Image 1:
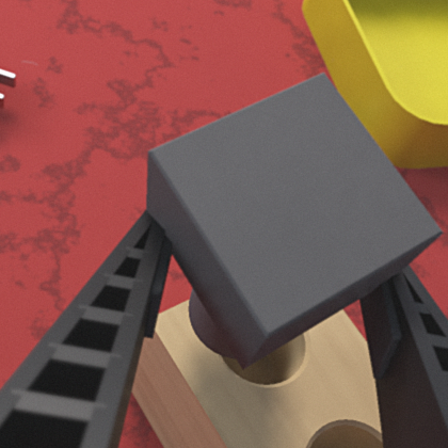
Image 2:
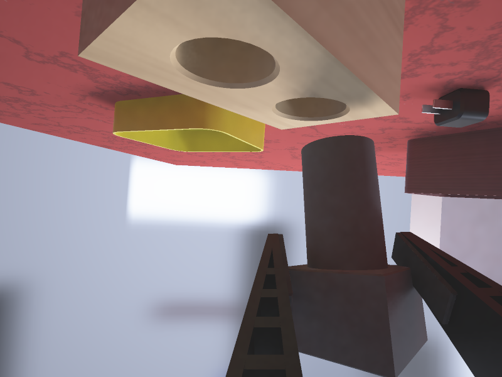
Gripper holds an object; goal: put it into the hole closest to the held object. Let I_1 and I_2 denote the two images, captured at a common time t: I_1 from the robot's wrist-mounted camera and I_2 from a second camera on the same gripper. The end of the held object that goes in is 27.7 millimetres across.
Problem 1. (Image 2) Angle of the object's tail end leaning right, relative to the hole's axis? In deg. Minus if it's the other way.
7
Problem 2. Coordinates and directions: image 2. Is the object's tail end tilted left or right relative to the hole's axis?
Right
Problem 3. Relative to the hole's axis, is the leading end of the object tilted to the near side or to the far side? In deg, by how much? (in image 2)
9° to the far side
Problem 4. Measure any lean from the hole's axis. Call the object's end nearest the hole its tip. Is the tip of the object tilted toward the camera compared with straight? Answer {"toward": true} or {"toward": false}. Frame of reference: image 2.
{"toward": false}
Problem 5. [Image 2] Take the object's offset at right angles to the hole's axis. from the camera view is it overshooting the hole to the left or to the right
to the right
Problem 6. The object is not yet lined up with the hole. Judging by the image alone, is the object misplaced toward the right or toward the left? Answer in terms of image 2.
Toward the right
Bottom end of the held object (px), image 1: (238, 309)
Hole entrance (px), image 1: (262, 338)
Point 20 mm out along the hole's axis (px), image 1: (284, 309)
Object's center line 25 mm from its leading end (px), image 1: (253, 279)
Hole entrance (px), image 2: (309, 110)
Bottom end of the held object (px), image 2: (336, 148)
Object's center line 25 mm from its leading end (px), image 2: (341, 210)
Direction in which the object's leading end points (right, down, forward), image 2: [-0.01, -0.98, 0.21]
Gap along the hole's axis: 15 mm
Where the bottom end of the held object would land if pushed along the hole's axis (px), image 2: (338, 112)
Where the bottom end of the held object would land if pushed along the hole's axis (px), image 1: (225, 331)
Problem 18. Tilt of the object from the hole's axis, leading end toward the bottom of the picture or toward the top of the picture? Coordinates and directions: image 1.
Up
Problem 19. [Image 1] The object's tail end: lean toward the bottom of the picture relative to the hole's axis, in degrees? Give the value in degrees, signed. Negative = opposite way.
10
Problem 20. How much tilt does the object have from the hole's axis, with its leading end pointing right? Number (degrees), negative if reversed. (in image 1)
6
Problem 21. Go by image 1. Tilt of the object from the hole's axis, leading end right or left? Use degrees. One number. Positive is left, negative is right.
-6
